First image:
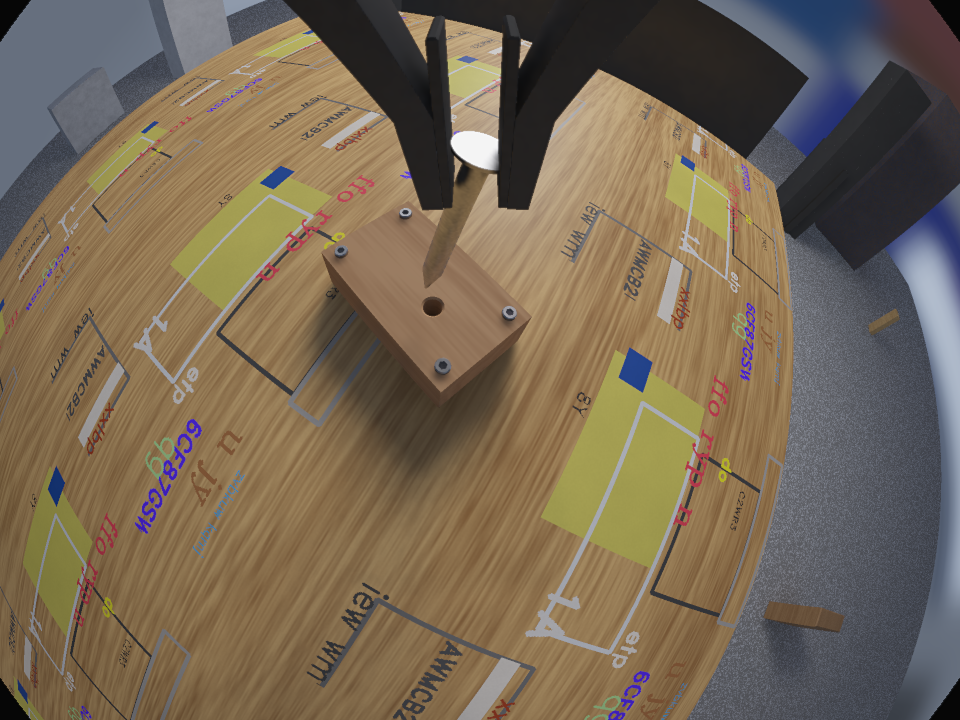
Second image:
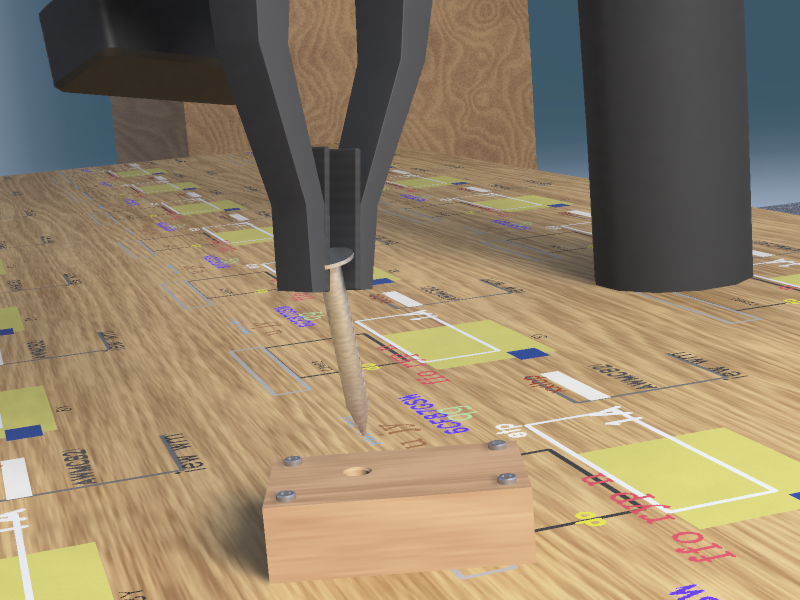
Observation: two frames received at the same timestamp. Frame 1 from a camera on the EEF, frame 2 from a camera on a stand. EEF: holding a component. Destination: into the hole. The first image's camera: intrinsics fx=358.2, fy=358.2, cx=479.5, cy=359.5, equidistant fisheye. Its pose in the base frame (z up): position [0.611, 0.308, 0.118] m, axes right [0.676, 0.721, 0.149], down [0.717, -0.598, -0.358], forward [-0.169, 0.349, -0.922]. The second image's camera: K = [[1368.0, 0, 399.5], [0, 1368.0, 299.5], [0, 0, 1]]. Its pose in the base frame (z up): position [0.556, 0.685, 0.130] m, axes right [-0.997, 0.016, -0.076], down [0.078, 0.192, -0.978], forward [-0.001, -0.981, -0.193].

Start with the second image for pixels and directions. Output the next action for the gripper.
Swing the component's top 6° to the right and 9° away from the viewer, pivoting on its lower end. Shift the component 0.25 cm to the left and 0.08 cm toward the viewer. Then push it straight in.
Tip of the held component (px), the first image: (426, 287)
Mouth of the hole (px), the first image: (432, 306)
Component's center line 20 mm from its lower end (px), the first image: (443, 243)
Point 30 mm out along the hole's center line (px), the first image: (437, 246)
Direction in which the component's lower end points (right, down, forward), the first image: [-0.34, 0.38, 0.86]
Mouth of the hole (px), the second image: (357, 471)
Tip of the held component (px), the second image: (363, 435)
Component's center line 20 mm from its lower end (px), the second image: (349, 365)
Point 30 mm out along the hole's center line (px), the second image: (347, 359)
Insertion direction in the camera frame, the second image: [0.08, 0.98, 0.19]
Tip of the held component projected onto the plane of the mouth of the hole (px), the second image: (366, 469)
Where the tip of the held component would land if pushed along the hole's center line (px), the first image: (425, 303)
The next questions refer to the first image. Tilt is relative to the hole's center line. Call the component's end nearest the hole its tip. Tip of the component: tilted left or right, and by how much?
Left by 11°
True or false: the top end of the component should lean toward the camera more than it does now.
True
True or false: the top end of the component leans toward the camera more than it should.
False
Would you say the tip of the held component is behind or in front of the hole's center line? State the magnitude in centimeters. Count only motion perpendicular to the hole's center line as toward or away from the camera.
0.12 cm behind
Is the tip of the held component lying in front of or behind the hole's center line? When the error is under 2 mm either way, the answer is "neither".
neither
